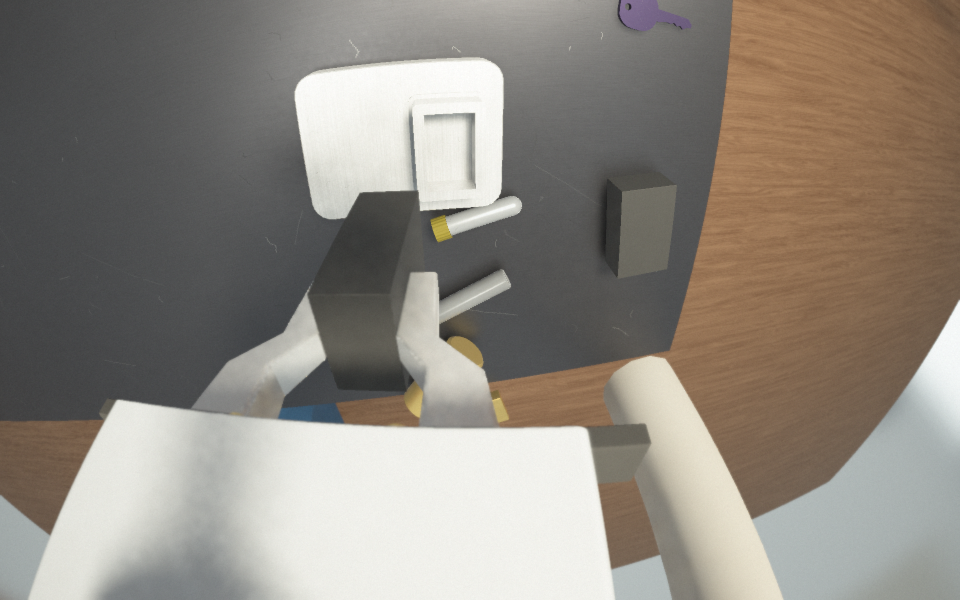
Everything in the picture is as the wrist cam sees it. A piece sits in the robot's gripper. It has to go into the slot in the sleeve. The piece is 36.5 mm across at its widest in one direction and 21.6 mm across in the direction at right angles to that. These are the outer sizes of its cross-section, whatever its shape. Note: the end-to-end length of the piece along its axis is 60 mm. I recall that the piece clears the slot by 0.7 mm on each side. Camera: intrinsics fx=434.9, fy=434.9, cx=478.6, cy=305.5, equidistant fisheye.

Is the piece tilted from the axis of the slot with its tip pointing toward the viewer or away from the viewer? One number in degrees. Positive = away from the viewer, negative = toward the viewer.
-1
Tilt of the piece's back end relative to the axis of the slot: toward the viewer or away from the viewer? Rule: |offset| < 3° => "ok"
ok
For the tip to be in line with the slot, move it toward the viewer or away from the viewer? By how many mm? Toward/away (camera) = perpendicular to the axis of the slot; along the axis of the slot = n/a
Toward, 15.0 mm
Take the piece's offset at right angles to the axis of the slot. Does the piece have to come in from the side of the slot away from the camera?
Yes
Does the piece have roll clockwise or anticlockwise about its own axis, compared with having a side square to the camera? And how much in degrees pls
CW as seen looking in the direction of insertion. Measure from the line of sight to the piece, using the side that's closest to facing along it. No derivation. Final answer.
Anticlockwise, 22°
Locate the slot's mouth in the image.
(450, 153)
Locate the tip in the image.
(394, 234)
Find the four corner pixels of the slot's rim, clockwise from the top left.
(423, 114), (475, 112), (475, 189), (427, 192)
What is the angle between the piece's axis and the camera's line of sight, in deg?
32°
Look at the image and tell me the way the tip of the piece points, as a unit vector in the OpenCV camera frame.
[0.00, -0.63, 0.77]
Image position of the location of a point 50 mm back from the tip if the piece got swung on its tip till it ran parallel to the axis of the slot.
(391, 317)
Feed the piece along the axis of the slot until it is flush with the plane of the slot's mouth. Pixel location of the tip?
(396, 188)
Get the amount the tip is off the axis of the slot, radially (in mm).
30.7 mm
